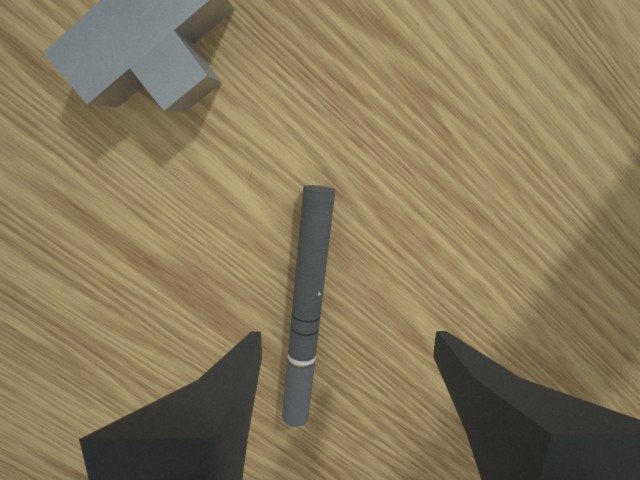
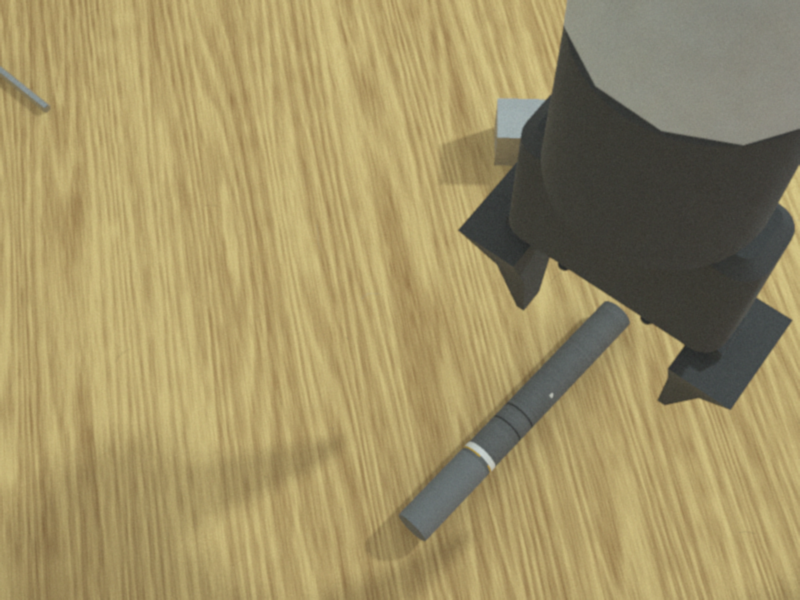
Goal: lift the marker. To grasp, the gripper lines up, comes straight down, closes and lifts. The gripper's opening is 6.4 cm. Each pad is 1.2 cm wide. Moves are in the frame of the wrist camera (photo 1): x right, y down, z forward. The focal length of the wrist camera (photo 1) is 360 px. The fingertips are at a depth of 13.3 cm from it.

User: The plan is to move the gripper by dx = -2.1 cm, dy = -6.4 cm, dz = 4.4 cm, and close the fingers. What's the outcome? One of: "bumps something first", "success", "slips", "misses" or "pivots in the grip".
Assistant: success

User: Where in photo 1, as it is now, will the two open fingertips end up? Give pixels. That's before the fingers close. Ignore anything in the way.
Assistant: (234, 186) and (364, 187)
